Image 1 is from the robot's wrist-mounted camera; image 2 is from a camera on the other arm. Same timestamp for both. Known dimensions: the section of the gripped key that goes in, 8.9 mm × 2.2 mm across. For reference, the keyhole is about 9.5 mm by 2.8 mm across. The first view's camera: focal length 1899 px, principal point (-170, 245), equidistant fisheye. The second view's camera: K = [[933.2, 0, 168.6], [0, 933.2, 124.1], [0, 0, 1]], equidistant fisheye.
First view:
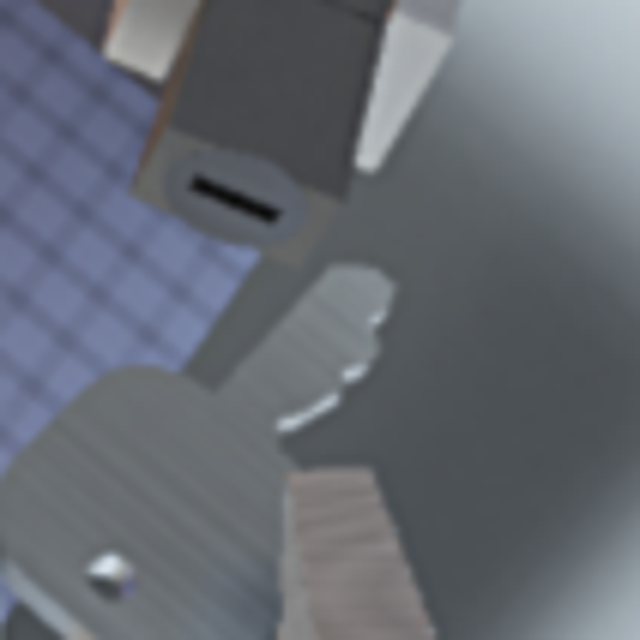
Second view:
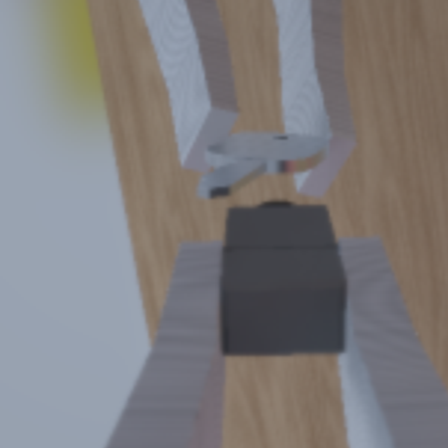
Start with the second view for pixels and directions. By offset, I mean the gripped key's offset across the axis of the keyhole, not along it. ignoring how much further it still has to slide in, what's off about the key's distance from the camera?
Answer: it's too close

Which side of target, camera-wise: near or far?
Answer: Near.

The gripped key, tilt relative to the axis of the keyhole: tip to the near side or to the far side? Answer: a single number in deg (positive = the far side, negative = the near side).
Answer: 3

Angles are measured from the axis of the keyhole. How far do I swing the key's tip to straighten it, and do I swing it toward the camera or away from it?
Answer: 3°, toward the camera

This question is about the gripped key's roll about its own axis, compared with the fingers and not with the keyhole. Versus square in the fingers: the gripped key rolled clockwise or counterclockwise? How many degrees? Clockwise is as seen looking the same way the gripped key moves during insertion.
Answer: 21 degrees clockwise

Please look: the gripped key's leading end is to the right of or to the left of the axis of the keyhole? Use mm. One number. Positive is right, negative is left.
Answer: -15

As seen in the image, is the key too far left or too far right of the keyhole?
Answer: Too far left

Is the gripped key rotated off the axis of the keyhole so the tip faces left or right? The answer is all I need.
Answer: left

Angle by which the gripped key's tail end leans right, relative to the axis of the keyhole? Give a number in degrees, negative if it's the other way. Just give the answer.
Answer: 22
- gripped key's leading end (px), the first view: (379, 283)
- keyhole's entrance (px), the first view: (234, 199)
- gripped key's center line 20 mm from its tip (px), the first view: (267, 410)
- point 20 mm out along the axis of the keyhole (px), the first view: (186, 358)
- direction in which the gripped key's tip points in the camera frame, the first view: [0.66, -0.55, 0.50]
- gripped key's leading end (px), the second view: (203, 192)
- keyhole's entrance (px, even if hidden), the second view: (277, 236)
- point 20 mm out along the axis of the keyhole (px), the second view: (275, 207)
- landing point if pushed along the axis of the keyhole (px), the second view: (201, 203)
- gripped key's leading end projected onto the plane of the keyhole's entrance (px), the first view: (394, 219)
